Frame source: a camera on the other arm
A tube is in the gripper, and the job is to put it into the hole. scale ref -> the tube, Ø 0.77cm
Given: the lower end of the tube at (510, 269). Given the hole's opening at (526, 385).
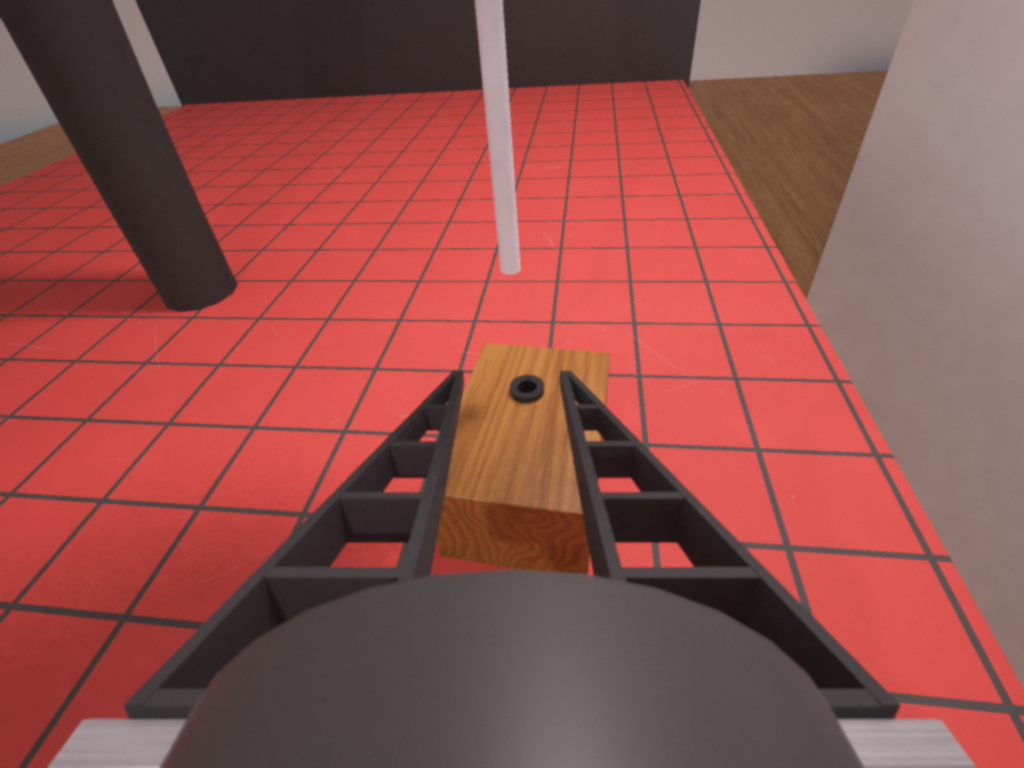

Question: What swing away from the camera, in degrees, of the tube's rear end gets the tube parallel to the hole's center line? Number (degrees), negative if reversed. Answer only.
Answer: -1

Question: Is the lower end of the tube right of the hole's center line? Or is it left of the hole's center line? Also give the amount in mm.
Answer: 3.3 mm left

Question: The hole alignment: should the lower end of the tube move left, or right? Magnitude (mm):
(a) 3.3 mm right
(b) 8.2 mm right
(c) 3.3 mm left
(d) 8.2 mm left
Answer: a
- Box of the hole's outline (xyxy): [516, 379, 536, 392]
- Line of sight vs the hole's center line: 49°
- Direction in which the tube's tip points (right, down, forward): [0.07, 0.76, 0.65]
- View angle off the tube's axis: 62°
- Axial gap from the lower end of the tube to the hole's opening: 59.0 mm
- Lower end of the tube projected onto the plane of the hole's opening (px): (519, 383)
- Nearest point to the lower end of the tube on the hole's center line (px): (519, 271)
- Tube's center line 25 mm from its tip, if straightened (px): (505, 206)
